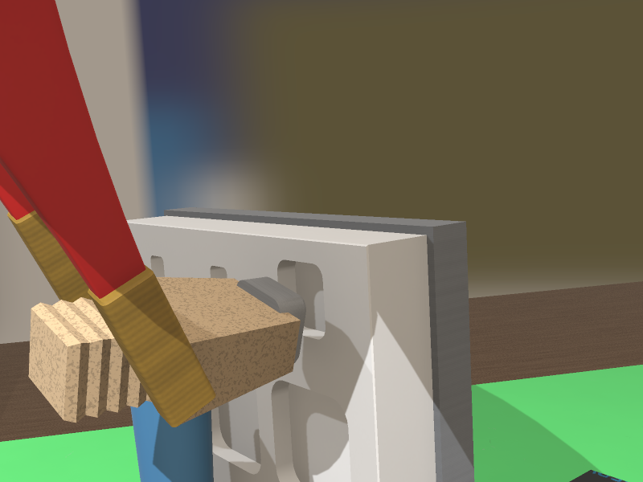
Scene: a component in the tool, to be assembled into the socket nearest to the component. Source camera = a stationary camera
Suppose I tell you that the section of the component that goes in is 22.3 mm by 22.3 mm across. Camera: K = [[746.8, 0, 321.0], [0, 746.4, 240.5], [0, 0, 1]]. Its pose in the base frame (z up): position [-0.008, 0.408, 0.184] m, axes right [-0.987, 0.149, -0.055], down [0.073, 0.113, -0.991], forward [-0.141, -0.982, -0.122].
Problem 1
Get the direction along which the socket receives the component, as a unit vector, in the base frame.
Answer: [-0.86, -0.50, 0.00]
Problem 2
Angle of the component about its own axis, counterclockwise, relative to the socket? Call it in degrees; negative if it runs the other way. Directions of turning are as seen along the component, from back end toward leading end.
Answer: -15
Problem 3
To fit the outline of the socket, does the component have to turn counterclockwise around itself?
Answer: yes
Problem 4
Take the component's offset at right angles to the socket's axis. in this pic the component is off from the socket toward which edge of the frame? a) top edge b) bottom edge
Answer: b
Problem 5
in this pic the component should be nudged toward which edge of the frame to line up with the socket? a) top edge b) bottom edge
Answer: a
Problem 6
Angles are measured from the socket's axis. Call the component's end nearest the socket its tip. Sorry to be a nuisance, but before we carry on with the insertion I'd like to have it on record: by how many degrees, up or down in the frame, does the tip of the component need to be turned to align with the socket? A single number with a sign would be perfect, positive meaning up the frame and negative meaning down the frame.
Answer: +2°
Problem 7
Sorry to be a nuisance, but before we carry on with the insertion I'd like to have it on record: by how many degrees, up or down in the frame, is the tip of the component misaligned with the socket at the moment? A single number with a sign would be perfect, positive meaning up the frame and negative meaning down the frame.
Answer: -2°
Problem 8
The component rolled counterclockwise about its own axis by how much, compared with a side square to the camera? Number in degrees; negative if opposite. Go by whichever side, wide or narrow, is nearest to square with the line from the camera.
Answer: -29
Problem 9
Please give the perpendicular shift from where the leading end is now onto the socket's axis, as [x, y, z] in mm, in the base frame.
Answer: [-0.1, 0.1, 5.1]
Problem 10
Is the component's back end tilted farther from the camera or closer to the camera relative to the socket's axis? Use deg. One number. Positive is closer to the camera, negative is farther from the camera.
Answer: 2
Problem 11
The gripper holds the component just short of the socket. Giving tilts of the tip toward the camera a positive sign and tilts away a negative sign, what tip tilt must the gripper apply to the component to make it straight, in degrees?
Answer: +2°
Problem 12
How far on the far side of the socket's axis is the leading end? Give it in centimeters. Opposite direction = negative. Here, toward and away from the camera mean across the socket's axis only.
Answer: 0.1
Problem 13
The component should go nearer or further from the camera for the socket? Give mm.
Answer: Nearer, 1 mm.
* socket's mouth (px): (300, 298)
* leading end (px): (281, 319)
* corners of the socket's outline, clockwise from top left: (276, 258), (321, 264), (326, 341), (280, 329)
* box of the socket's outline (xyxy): [276, 258, 326, 341]
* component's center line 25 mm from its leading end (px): (210, 332)
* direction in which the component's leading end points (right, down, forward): [0.76, -0.08, 0.64]
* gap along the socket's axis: 0.8 cm
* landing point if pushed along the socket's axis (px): (301, 314)
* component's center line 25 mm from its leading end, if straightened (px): (209, 335)
